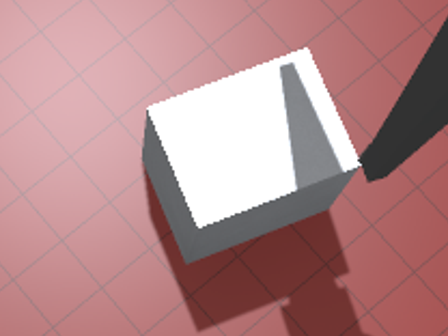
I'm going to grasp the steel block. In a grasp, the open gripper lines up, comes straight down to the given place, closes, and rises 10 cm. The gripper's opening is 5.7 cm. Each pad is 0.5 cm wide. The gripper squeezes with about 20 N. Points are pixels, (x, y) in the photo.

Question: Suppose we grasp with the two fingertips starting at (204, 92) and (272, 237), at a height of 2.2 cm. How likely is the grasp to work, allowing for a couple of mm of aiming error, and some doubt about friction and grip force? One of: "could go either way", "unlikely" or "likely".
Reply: likely
